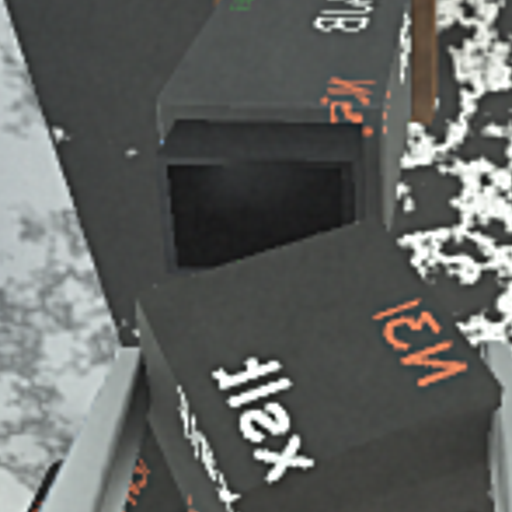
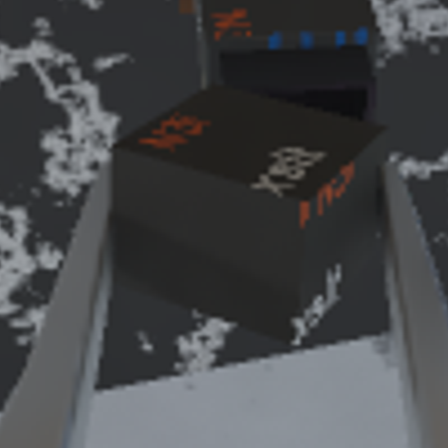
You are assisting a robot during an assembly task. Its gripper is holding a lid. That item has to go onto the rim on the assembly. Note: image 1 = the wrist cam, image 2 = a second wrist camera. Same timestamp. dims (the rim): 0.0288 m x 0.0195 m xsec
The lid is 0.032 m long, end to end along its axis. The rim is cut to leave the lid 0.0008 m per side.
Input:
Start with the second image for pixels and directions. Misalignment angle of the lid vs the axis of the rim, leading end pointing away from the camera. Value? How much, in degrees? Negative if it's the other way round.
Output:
22

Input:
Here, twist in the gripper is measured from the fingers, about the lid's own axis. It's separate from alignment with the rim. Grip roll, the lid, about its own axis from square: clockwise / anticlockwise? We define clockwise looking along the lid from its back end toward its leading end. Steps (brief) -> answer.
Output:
Across its leading end, its midline runs from x=209, y=144 to x=381, y=191
Square in the fingers, that would run from x=209, y=150 to x=382, y=185
So it's rolled about 4° clockwise
Final answer: clockwise

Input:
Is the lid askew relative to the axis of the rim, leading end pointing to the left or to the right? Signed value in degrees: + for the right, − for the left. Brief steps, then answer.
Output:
Leading end at x=292, y=167
30 mm back along its center line: x=208, y=238
If it were straight, that would be at x=316, y=291
The difference has a component of 94.7 px to the left
At about 6.51 px/mm, that's 94.7 / 6.51 = 14.5 mm
Its back end leans asin(14.5 / 30) = 29° that way, so its leading end points to the right
Final answer: 29

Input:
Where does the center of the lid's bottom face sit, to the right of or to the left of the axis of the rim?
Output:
left

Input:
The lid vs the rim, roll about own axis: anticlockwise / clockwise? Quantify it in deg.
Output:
clockwise, 1 deg

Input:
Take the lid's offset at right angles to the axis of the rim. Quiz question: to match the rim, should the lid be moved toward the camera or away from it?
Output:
Away from it

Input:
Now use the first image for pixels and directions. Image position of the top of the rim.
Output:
x=257, y=219

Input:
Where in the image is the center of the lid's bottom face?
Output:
x=261, y=317

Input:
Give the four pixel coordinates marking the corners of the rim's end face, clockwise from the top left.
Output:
x=154, y=156, x=353, y=161, x=357, y=280, x=166, y=274

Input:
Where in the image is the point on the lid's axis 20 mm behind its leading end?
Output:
x=325, y=427

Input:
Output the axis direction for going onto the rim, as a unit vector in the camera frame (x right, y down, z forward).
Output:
[0.09, -0.41, 0.91]

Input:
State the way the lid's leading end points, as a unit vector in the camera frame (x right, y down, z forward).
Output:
[-0.46, -0.56, 0.68]

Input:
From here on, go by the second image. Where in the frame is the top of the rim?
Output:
x=300, y=127

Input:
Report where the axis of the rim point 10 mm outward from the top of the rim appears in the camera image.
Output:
x=306, y=160

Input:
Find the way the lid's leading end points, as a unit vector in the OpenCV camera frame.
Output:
[0.45, -0.31, 0.84]

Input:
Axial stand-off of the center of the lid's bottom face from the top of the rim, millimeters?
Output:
17.7 mm

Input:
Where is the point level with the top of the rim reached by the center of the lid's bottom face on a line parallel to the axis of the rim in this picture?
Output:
x=281, y=107

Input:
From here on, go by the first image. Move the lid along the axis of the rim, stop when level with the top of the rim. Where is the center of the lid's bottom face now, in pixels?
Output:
x=283, y=249
